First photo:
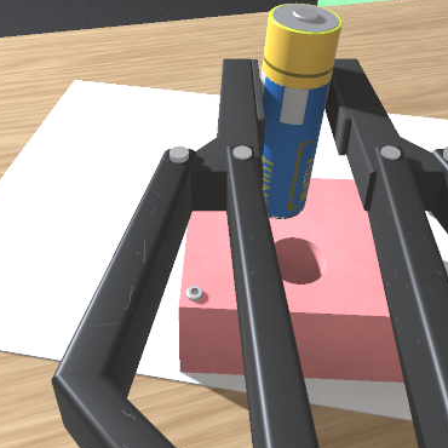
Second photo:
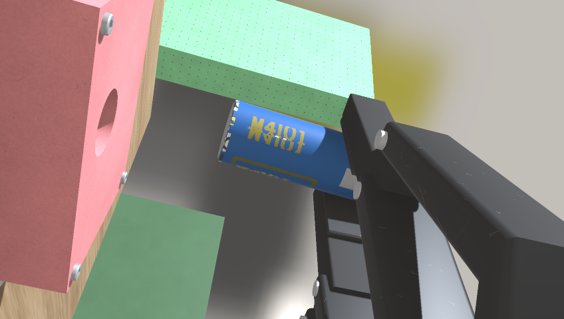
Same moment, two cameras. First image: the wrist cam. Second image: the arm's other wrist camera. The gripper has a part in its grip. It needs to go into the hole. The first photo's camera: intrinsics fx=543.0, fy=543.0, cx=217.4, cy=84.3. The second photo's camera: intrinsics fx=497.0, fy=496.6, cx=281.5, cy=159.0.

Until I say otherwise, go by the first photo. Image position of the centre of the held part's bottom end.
(275, 198)
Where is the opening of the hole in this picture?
(296, 259)
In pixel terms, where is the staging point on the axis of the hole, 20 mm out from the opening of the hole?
(301, 224)
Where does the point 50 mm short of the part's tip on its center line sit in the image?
(295, 76)
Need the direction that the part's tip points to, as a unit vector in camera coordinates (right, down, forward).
[-0.07, 0.85, 0.52]
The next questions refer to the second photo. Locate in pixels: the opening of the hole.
(106, 122)
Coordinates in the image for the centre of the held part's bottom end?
(225, 130)
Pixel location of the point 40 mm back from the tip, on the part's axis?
(339, 163)
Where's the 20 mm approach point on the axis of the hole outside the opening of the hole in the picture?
(165, 137)
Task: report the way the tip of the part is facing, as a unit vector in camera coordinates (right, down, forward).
[-0.95, -0.28, -0.17]
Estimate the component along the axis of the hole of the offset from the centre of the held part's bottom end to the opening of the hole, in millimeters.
38.8 mm
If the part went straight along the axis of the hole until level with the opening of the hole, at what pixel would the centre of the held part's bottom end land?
(105, 98)
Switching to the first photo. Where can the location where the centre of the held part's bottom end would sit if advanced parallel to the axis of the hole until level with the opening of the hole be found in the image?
(267, 272)
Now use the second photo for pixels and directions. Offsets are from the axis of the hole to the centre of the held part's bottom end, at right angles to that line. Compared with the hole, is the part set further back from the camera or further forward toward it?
Further forward
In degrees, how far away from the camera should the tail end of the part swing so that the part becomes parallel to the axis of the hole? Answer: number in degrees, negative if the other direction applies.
-1
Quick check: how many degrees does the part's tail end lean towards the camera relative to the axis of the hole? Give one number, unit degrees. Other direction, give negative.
-1
